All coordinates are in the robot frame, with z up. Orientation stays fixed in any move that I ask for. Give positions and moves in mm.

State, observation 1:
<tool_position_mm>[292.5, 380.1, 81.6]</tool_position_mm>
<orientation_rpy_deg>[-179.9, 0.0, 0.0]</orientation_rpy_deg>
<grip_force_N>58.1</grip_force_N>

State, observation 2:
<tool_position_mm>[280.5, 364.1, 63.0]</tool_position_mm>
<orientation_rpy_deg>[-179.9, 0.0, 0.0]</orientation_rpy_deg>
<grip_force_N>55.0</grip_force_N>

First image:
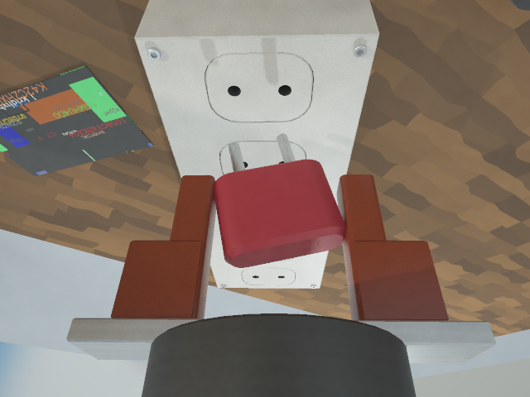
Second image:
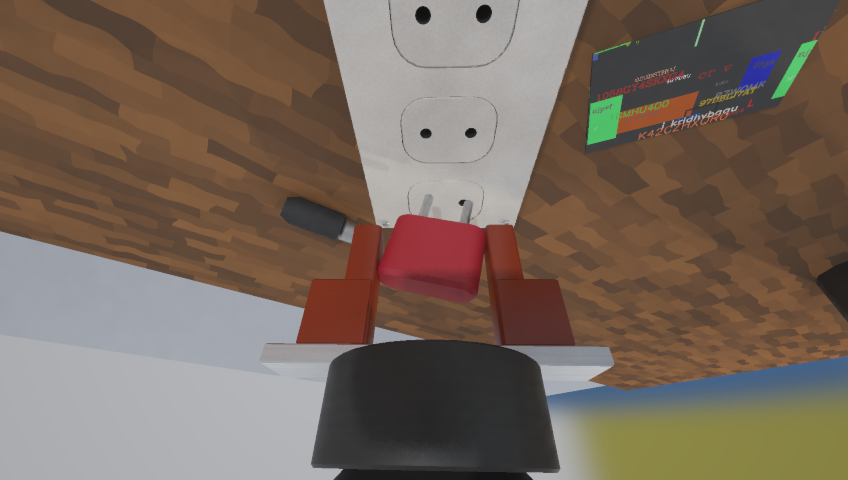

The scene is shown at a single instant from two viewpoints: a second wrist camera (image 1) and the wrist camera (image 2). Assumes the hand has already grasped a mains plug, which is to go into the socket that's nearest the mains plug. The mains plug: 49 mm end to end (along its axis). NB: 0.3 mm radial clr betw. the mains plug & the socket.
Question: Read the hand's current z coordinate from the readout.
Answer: 63.0 mm
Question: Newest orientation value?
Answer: [-179.9, 0.0, 0.0]
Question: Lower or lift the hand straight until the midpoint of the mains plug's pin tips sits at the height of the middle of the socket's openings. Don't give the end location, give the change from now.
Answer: [0.0, 0.0, -11.7]
